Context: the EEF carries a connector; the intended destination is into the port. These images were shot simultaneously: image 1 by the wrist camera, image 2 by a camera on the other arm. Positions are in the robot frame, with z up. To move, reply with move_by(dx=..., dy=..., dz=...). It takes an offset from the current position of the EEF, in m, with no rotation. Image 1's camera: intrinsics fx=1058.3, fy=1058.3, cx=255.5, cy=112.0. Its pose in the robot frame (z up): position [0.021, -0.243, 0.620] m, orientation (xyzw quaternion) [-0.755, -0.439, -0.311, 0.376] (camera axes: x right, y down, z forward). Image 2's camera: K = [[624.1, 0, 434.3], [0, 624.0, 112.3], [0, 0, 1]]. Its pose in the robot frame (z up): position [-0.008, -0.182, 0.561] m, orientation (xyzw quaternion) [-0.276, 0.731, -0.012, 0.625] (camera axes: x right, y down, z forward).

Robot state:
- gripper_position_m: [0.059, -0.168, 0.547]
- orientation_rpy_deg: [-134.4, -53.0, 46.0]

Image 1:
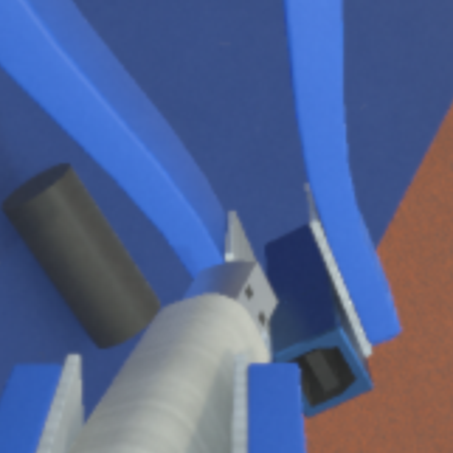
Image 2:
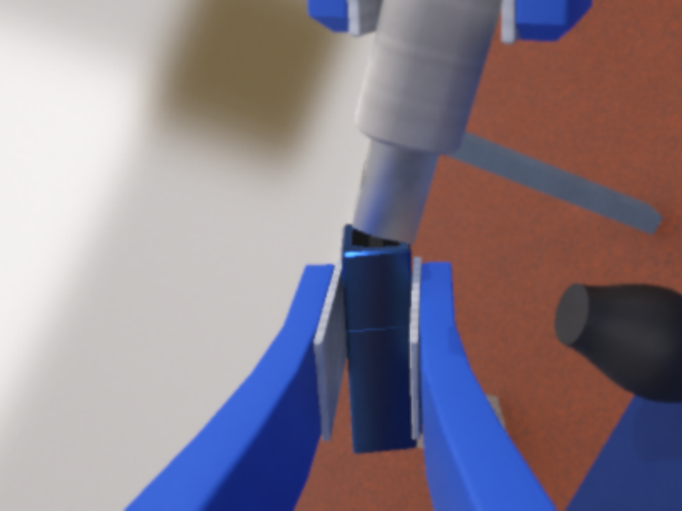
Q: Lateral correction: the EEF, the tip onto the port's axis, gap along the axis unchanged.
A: move_by(dx=0.022, dy=0.004, dz=0.000)
